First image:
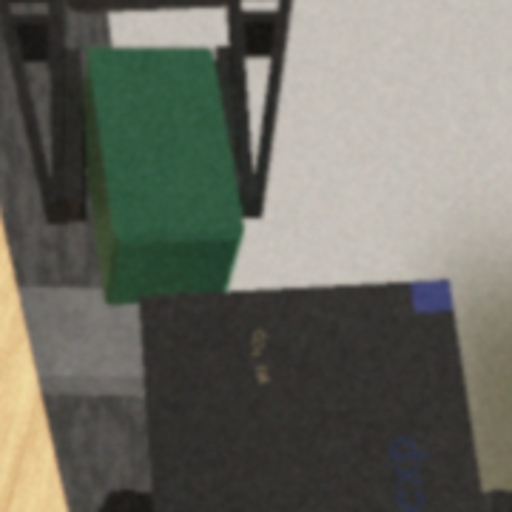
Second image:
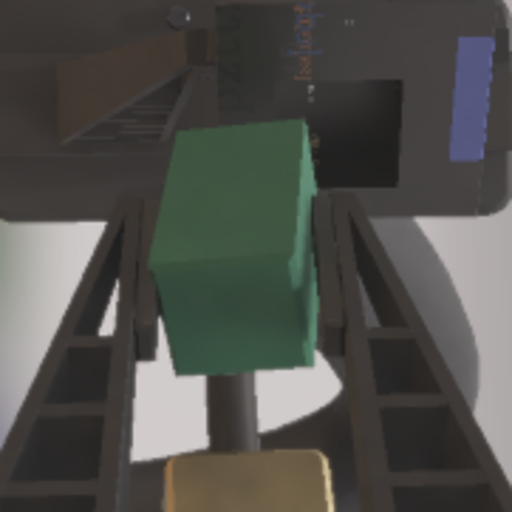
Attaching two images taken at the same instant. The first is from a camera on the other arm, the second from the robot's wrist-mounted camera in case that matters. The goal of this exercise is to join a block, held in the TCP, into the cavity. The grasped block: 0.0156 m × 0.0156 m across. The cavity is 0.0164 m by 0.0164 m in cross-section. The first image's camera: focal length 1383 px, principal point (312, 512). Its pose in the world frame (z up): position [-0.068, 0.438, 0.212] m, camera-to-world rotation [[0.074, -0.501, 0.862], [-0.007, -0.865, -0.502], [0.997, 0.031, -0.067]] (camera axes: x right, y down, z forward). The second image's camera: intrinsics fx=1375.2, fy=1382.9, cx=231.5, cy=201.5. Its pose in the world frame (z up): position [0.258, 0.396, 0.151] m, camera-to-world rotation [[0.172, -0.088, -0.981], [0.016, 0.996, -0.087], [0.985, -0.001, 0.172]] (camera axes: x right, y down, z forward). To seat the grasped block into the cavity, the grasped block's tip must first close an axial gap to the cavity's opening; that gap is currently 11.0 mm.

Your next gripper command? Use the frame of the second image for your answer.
Swing the block's back end 4° right, pivoting on its tip. Twist it 8° clockwise, as seen from its back end. Shift the block 11 mm right and 2 mm away from the camera. Then push it straight in.
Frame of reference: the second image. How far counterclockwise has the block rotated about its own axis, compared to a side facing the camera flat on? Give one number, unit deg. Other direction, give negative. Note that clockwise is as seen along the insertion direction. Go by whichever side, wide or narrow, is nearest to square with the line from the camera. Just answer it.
15
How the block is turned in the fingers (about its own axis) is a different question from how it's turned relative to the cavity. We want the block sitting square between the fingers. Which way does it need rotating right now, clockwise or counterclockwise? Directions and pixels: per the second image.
It needs rotating clockwise, by 8°.
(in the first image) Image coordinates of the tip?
(173, 273)
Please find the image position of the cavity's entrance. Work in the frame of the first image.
(274, 343)
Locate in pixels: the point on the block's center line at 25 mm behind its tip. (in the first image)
(146, 105)
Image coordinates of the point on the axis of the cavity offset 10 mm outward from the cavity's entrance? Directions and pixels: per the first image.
(266, 270)
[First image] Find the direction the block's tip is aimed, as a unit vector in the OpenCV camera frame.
[0.17, 0.92, -0.35]
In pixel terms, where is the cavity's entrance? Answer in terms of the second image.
(337, 135)
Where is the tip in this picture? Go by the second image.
(251, 176)
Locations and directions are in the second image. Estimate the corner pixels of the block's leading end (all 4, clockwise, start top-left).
(185, 132), (300, 121), (315, 218), (205, 228)
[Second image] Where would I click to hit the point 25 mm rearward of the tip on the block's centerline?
(234, 301)
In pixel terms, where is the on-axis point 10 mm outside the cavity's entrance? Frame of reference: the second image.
(342, 178)
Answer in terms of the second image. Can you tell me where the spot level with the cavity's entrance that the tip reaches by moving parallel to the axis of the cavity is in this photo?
(251, 129)
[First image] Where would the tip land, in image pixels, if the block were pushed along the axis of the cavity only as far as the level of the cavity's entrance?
(179, 353)
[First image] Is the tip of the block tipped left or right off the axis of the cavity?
right
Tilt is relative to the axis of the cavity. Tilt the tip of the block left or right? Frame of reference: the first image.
Left
